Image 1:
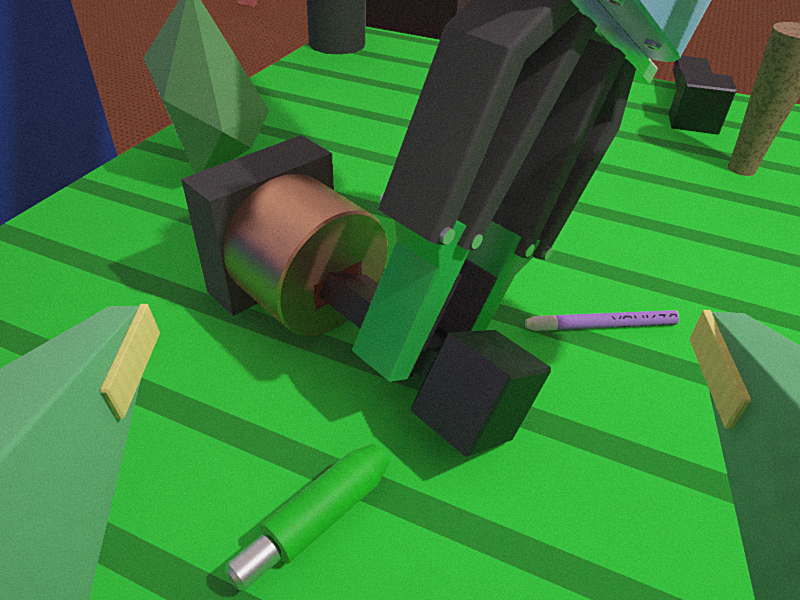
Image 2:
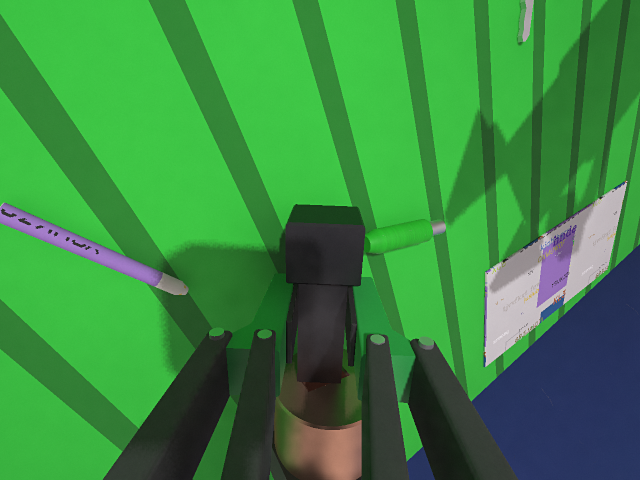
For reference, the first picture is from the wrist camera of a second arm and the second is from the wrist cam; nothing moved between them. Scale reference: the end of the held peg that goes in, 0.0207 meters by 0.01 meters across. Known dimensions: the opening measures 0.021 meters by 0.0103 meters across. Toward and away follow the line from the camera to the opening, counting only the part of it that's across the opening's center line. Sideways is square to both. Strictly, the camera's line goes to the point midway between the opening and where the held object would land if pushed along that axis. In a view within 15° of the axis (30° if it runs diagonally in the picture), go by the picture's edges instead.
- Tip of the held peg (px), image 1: (342, 284)
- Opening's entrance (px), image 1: (338, 285)
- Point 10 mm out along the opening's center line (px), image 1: (355, 298)
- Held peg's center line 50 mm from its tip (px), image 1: (439, 357)
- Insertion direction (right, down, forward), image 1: [-0.69, -0.49, 0.53]
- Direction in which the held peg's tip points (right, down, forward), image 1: [-0.69, -0.49, 0.53]
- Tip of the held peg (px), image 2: (319, 375)
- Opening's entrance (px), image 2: (323, 374)
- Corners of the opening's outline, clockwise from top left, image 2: (299, 375), (336, 361), (347, 374), (309, 389)
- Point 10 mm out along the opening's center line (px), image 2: (324, 358)
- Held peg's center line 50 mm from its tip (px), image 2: (323, 282)
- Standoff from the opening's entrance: 0.1 mm
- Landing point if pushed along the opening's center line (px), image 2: (319, 375)
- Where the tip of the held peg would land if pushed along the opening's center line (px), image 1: (342, 284)

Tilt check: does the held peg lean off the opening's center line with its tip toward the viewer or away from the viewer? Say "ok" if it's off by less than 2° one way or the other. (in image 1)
ok

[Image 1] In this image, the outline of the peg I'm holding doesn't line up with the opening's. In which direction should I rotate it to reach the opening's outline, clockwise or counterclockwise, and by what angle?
Counterclockwise, 31°.

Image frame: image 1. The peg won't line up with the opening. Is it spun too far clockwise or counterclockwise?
It's spun 31° too far clockwise.

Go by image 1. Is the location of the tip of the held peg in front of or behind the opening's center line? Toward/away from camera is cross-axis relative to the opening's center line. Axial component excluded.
Behind

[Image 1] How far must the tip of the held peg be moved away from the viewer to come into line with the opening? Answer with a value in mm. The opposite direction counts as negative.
-1.7
